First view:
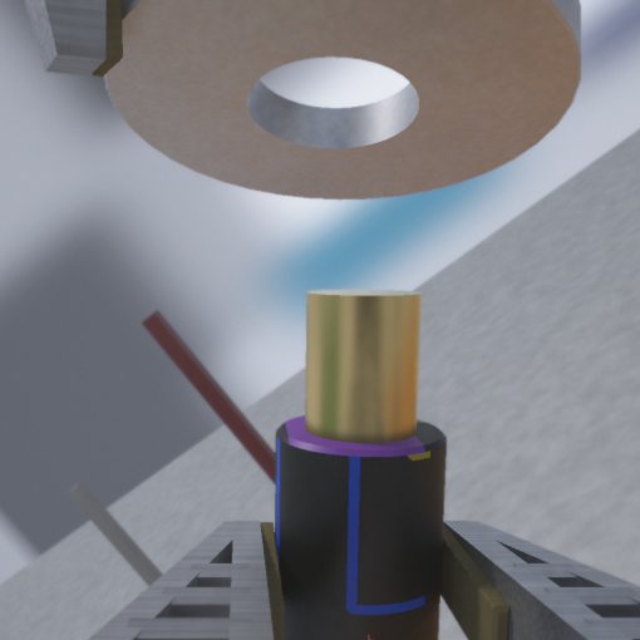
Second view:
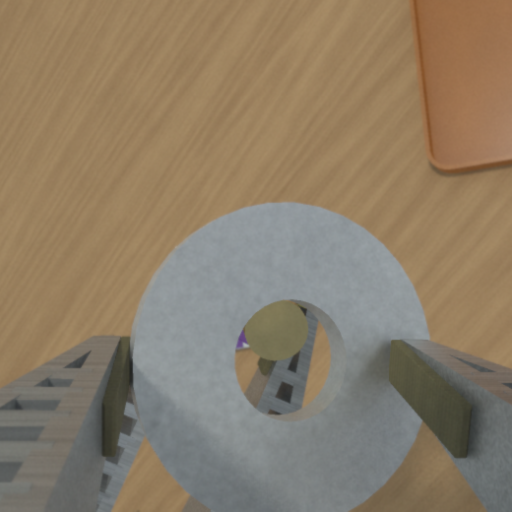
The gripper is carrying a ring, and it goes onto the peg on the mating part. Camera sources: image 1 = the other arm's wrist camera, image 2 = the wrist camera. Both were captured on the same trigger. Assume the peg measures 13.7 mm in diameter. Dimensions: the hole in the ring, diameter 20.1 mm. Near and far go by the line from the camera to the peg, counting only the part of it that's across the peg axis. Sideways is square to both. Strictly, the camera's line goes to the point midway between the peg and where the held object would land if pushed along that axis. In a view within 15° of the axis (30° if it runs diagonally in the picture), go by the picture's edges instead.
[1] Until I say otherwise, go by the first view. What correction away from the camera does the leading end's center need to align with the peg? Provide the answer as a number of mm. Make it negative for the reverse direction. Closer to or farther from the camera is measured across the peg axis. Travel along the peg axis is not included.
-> -0.5
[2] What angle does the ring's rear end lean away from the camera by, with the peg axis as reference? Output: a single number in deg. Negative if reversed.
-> 20
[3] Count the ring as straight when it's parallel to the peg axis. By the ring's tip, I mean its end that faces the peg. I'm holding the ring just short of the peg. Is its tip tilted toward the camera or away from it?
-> Toward the camera.
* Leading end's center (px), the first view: [332, 108]
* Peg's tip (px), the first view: [363, 292]
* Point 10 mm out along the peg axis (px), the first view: [365, 207]
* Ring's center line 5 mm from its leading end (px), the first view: [334, 69]
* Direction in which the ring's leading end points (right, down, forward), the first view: [-0.08, 0.98, -0.19]
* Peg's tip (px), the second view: [276, 330]
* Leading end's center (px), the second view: [278, 356]
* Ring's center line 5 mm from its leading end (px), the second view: [289, 359]
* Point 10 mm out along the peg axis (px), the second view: [285, 347]
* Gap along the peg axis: 21.6 mm
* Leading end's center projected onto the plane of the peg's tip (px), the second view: [261, 318]
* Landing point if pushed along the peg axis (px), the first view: [328, 291]
